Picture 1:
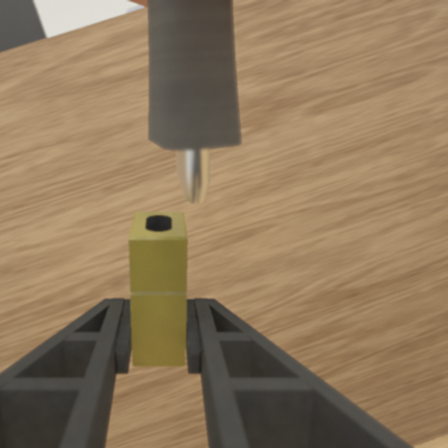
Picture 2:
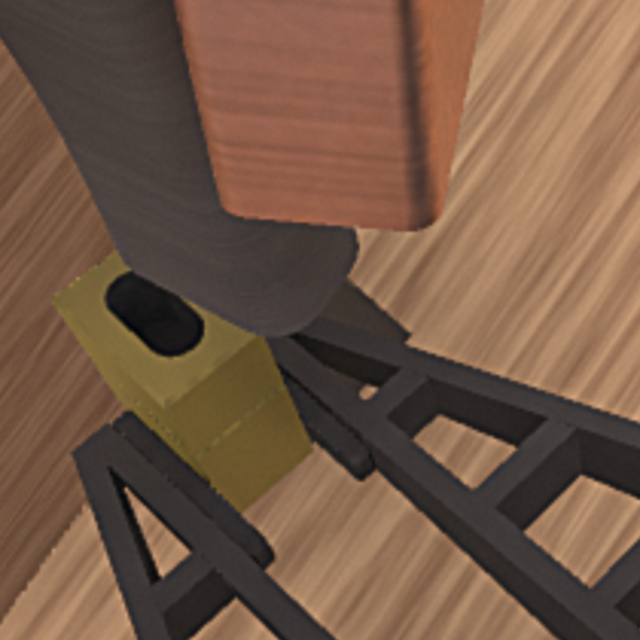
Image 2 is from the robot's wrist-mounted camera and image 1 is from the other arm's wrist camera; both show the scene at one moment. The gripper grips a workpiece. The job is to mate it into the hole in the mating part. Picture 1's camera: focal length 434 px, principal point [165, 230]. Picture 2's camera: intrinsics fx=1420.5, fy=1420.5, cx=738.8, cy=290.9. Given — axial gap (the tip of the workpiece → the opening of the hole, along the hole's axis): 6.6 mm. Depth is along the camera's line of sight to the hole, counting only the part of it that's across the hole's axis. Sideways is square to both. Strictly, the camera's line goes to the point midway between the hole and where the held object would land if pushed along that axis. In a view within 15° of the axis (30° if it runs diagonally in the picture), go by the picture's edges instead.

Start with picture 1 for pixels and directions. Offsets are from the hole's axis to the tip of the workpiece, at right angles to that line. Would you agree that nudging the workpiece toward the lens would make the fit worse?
Yes
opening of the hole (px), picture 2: [154, 312]
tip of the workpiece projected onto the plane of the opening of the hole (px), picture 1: [192, 242]
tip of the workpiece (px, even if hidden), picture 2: [267, 298]
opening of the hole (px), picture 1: [158, 223]
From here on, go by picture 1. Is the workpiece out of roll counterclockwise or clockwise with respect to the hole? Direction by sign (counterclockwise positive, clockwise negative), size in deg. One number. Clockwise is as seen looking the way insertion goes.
14
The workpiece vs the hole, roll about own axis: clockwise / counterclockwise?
counterclockwise
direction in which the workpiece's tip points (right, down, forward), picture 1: [0.05, 0.94, 0.34]
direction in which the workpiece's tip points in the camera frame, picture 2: [-0.06, 0.46, 0.89]
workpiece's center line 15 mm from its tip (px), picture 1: [190, 88]
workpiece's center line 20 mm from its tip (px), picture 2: [189, 148]
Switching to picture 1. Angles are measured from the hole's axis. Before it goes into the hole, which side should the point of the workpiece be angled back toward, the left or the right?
It should be angled back toward the left.
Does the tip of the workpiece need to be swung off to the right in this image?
No.
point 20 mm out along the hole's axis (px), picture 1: [158, 98]
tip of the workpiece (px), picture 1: [193, 198]
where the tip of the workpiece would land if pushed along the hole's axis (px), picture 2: [285, 340]
